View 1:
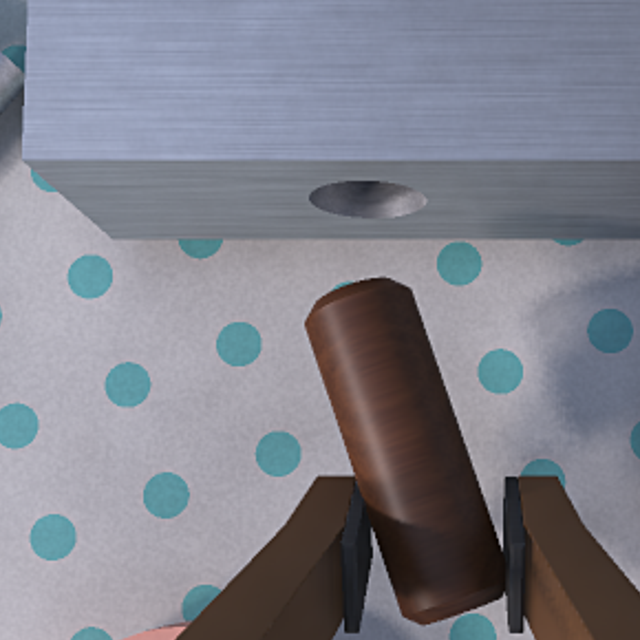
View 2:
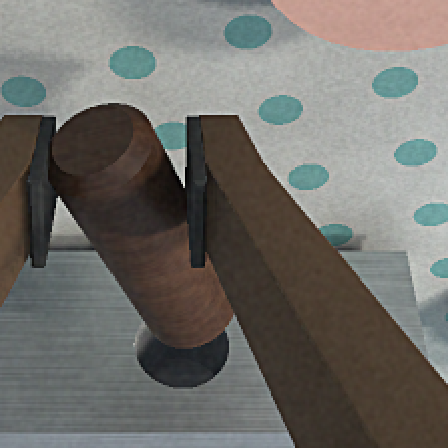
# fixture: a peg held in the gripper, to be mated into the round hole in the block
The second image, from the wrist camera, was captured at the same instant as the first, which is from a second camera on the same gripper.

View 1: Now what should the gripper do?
Tilt the peg's back end 19° to the left and 3° away from the viewer, pivoting on its tip. Move the peg 2 mm to the right and 1 mm away from the viewer. Then push it straight in.
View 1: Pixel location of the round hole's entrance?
(368, 200)
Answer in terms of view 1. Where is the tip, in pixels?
(353, 294)
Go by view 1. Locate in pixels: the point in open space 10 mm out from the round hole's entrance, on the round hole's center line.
(367, 271)
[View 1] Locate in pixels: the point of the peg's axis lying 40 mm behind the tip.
(450, 577)
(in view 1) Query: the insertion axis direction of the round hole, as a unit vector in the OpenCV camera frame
[0.00, -1.00, 0.10]
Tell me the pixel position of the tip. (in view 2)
(194, 310)
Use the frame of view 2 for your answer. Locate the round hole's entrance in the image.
(181, 344)
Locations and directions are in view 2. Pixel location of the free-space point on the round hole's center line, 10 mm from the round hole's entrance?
(183, 313)
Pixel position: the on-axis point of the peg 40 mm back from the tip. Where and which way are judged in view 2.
(105, 160)
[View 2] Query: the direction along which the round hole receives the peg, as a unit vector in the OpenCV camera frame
[0.00, 0.69, 0.73]
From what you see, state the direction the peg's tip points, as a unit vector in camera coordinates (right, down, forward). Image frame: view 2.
[0.33, 0.64, 0.69]
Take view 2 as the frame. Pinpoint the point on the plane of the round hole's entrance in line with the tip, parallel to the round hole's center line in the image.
(191, 352)
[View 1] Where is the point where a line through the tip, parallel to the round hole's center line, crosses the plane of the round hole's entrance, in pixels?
(354, 196)
